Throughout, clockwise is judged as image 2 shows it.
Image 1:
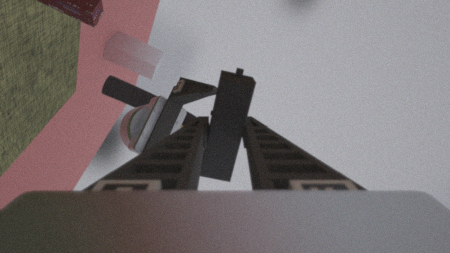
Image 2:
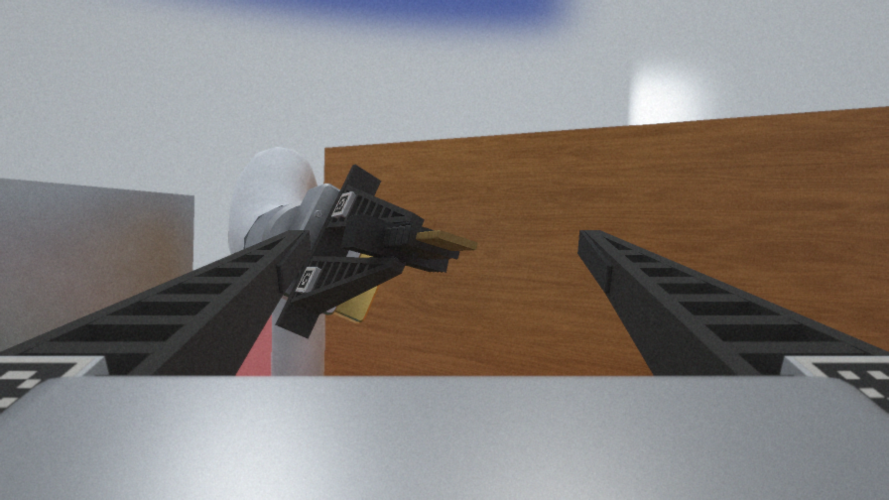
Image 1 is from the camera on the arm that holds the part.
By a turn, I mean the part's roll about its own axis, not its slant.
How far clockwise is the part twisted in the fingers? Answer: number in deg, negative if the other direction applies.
-13
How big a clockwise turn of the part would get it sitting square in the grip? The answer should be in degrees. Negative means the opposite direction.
13
